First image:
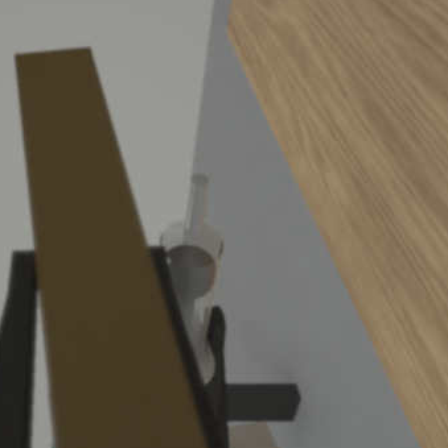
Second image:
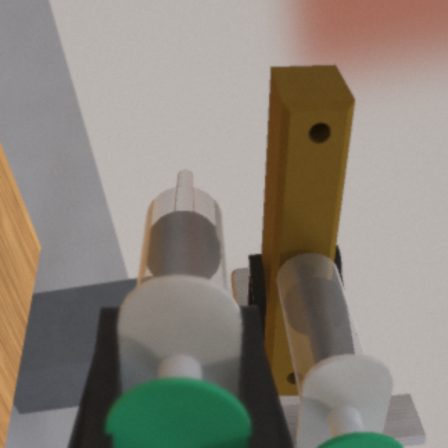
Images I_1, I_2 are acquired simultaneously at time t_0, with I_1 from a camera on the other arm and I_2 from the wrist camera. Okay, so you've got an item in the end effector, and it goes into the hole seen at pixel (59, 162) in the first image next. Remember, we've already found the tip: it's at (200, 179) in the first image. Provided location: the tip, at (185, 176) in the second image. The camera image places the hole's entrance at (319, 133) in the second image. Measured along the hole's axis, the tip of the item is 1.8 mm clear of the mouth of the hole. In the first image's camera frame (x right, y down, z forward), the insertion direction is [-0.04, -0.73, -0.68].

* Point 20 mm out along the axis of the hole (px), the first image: (63, 218)
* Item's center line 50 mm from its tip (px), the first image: (184, 294)
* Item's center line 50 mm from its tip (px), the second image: (182, 280)
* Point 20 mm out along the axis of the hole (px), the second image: (334, 169)
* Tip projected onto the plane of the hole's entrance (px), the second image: (185, 173)
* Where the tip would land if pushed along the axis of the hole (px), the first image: (200, 173)

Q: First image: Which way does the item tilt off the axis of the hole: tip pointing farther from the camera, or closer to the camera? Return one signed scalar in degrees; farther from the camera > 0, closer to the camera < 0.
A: -4

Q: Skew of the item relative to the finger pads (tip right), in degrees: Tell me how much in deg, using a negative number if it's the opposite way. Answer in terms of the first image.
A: -1

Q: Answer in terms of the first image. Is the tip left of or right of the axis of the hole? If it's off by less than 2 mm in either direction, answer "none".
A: Right

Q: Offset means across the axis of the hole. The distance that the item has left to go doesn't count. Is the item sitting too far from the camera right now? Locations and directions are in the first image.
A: No

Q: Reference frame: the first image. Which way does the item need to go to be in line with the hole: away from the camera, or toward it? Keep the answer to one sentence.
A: It needs to go away from the camera.
